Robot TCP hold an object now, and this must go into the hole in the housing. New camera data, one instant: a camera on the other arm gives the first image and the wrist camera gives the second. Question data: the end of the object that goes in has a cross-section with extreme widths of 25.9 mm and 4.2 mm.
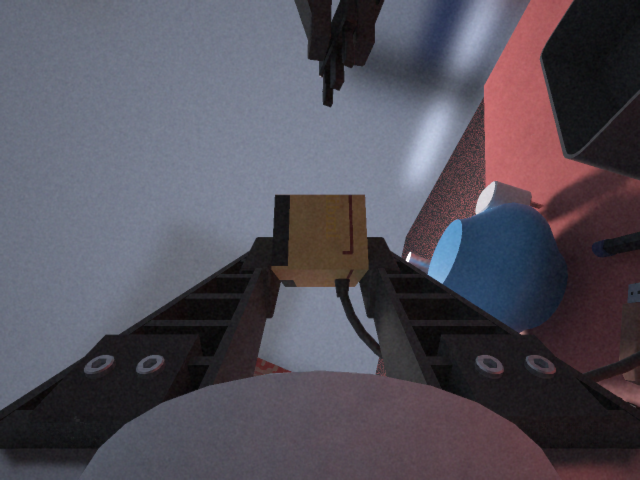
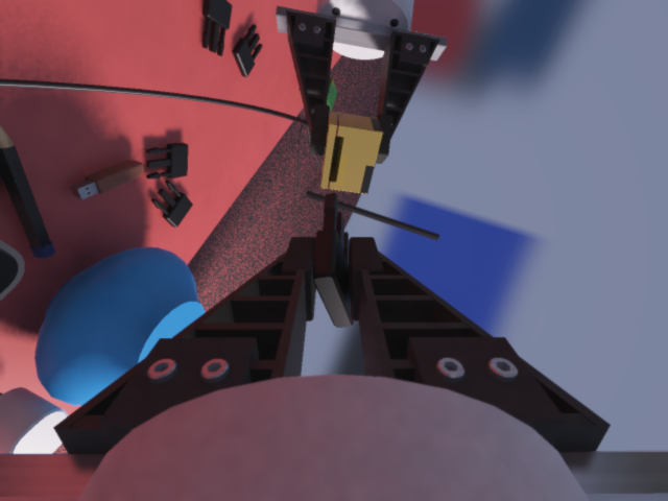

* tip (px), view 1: [337, 85]
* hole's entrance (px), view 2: [335, 160]
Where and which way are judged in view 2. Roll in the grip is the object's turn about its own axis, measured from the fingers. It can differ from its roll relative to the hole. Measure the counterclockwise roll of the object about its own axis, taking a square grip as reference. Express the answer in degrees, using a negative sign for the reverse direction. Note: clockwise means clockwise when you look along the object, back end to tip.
13.9
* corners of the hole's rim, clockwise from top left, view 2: [335, 135], [344, 137], [336, 182], [328, 181]
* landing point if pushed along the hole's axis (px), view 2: [336, 158]
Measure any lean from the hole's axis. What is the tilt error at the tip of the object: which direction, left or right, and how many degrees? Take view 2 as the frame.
Right, 2.3°
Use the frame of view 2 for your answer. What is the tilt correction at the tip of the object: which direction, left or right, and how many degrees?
Left, 2.3°
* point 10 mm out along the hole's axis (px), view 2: [335, 167]
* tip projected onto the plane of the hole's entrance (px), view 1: [340, 214]
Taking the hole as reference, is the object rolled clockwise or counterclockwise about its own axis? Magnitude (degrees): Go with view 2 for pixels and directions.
counterclockwise, 22.3 deg
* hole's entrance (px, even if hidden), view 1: [340, 215]
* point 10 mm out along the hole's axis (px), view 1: [340, 191]
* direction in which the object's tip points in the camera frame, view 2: [0.03, -0.73, 0.68]
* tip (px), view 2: [337, 216]
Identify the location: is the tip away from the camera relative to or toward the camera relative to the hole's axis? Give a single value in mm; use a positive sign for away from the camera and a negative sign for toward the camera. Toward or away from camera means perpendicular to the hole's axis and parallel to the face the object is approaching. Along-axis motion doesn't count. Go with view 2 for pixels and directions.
-1.0
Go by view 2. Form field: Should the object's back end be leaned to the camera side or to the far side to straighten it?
The back end should be leaned 8.6° to the camera side.
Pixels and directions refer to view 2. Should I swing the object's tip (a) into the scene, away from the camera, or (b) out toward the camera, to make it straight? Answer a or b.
a
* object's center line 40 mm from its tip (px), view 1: [336, 29]
